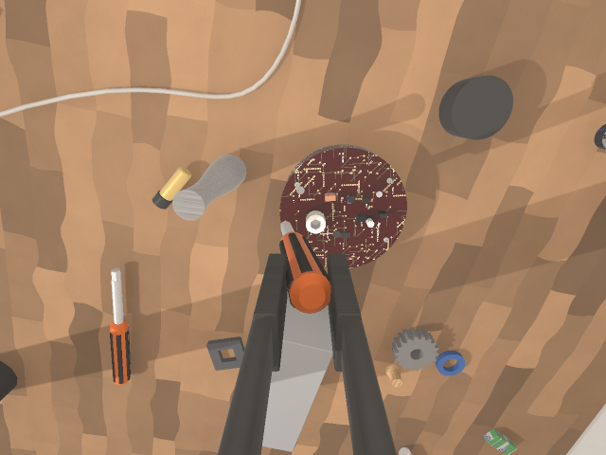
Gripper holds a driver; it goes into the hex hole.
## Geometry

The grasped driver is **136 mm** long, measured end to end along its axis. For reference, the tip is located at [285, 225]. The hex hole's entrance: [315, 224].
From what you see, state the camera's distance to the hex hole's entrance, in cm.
24.2 cm
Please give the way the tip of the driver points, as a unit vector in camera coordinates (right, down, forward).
[-0.14, -0.19, 0.97]
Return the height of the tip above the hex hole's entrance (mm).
2 mm
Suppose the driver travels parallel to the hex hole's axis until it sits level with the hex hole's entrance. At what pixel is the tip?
[285, 224]
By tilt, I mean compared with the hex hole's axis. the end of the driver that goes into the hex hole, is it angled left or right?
left
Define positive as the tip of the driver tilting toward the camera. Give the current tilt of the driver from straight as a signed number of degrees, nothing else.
-11
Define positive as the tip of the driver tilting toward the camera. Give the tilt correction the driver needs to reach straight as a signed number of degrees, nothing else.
11
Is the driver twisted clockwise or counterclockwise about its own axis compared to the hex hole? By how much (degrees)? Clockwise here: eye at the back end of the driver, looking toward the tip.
clockwise, 3°
